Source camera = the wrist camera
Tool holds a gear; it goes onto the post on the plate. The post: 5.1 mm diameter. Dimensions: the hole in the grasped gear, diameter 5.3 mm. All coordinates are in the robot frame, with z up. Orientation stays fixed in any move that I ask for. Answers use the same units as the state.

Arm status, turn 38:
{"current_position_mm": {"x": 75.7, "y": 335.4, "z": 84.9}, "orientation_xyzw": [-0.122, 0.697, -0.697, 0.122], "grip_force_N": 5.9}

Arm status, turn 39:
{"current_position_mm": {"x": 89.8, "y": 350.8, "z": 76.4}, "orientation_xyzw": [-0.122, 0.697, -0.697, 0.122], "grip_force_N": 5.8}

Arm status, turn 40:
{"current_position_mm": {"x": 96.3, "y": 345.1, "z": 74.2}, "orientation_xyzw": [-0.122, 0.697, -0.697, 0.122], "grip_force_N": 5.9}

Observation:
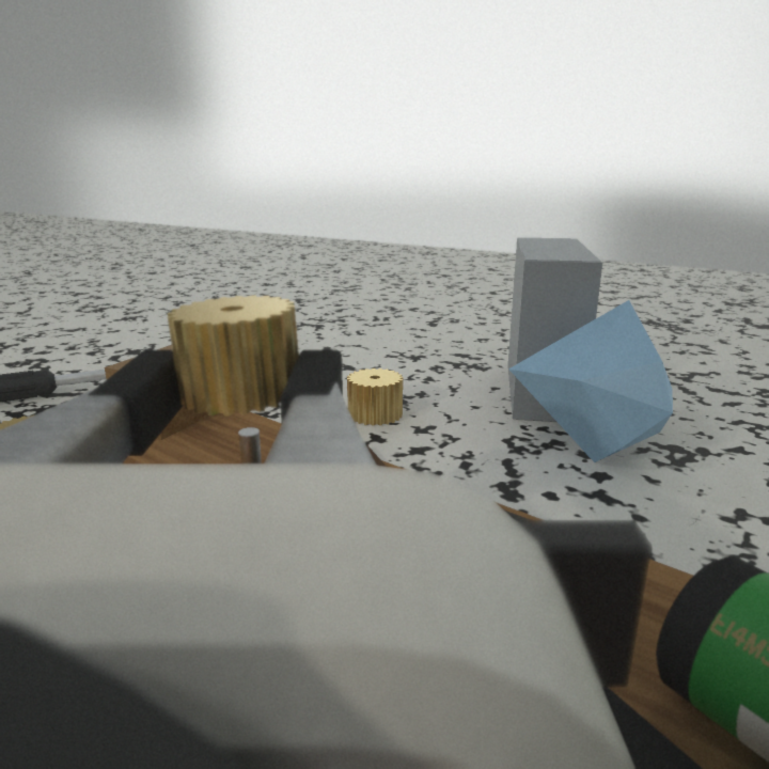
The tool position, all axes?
{"x": 96.3, "y": 345.1, "z": 74.2}
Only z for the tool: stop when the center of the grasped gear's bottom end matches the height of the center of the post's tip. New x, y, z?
{"x": 96.3, "y": 345.1, "z": 62.5}
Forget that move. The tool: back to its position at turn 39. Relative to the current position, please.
{"x": -6.5, "y": 5.7, "z": 2.2}
